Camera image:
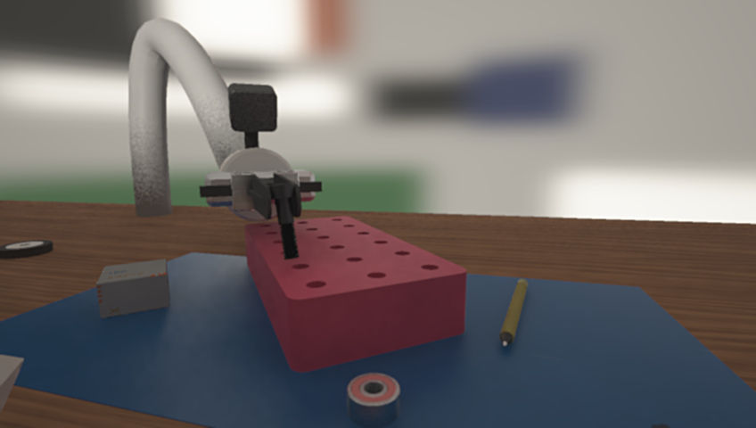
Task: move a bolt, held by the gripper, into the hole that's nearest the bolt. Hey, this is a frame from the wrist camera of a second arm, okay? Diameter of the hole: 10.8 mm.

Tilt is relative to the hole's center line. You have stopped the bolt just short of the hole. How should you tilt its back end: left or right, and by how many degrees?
Right, 6°
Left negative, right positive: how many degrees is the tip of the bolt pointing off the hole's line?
6°
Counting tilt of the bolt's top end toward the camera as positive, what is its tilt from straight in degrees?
-7°
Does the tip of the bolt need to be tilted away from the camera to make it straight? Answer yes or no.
yes
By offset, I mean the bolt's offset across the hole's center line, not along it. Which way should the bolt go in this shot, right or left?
It should go right.
